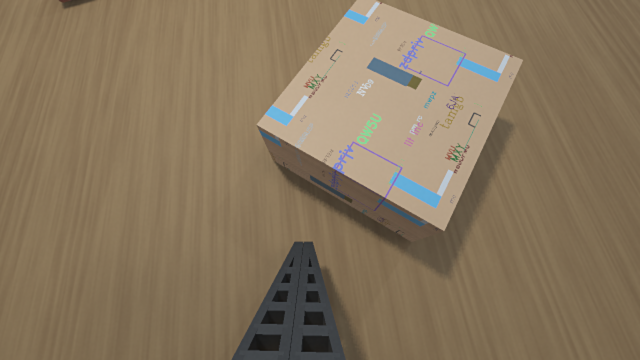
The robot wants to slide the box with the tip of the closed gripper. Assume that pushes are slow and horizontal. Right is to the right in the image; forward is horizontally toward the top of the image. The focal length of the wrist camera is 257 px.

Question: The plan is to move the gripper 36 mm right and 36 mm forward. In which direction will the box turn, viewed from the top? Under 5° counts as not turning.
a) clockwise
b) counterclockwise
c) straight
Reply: b

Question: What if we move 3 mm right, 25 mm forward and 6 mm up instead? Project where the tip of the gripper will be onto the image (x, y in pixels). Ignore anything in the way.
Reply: [309, 191]

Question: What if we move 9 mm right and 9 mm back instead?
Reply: [322, 265]
